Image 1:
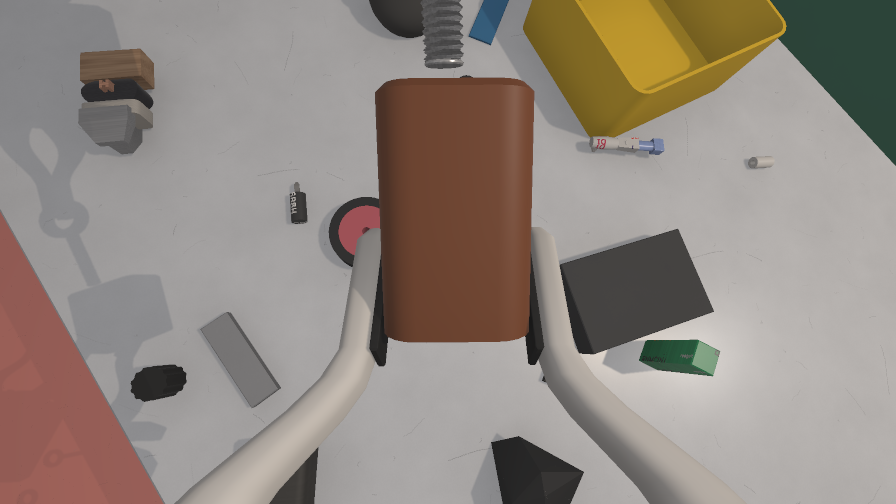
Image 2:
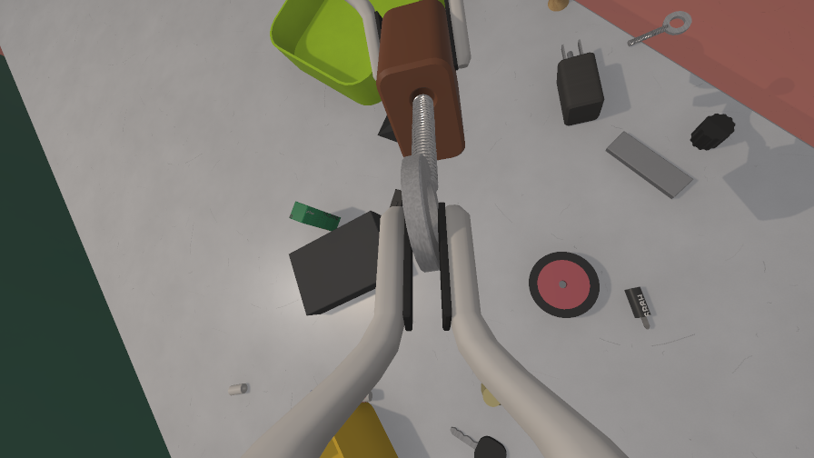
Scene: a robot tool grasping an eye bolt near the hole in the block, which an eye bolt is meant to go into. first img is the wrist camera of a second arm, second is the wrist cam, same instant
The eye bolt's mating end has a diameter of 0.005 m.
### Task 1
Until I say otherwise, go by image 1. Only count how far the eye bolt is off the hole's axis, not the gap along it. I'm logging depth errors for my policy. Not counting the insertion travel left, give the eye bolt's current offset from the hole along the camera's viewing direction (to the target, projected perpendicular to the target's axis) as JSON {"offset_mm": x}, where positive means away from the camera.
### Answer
{"offset_mm": -1.3}

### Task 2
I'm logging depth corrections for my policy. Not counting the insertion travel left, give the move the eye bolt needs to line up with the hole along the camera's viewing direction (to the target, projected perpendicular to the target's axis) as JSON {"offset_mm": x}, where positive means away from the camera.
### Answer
{"offset_mm": 1.3}

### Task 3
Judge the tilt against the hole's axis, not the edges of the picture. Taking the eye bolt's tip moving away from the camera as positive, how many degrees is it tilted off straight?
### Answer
8°

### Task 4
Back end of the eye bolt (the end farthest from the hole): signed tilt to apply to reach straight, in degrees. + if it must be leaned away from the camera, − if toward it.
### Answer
8°
